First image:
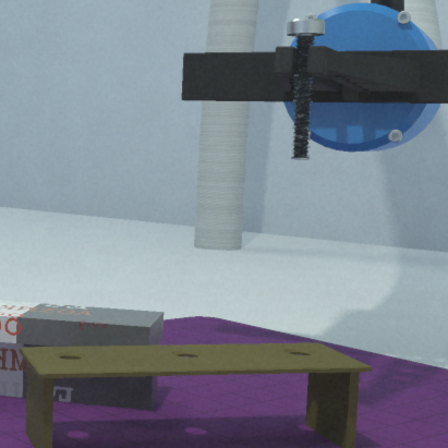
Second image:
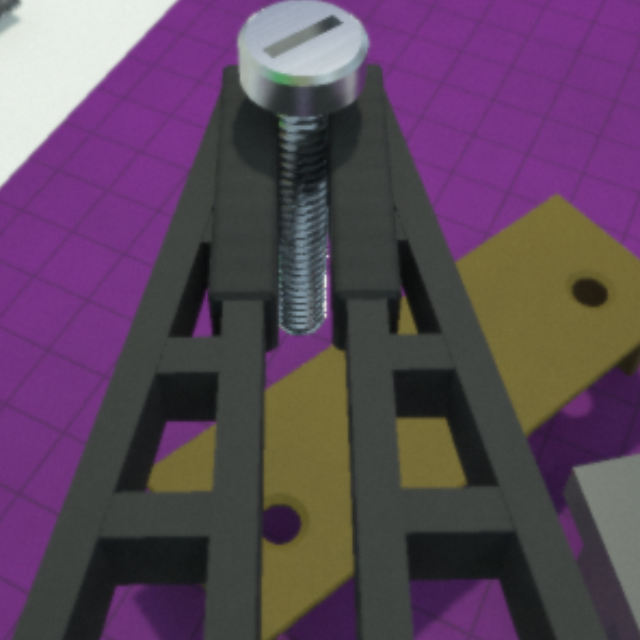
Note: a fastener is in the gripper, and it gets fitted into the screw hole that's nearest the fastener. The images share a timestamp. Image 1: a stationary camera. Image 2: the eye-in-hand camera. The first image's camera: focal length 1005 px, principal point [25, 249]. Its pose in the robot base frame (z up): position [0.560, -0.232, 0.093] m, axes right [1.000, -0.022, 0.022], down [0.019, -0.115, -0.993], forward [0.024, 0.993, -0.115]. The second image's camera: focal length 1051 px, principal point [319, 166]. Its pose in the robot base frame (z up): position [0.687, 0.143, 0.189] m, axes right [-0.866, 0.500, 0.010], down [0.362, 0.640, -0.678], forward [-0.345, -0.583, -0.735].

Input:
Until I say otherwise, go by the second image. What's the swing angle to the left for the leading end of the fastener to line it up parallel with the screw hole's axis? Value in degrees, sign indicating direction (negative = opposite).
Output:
-1
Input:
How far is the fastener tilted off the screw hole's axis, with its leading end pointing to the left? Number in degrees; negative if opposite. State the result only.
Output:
+1
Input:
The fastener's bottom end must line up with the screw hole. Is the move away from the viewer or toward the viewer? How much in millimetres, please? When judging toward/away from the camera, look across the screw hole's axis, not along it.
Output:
2 mm away
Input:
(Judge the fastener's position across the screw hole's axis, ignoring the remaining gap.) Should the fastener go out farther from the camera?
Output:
Yes
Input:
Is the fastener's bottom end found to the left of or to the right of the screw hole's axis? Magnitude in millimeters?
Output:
3 mm right
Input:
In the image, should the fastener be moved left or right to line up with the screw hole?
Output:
Left
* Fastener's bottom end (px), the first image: [300, 159]
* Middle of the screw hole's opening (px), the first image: [299, 352]
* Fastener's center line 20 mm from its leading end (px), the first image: [303, 94]
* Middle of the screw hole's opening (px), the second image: [279, 521]
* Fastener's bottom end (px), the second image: [299, 316]
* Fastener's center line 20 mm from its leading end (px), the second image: [301, 204]
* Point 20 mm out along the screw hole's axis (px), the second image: [277, 462]
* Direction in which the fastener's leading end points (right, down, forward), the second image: [-0.02, 0.68, 0.74]
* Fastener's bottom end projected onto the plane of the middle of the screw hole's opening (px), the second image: [301, 534]
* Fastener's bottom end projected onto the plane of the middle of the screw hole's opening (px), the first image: [290, 349]
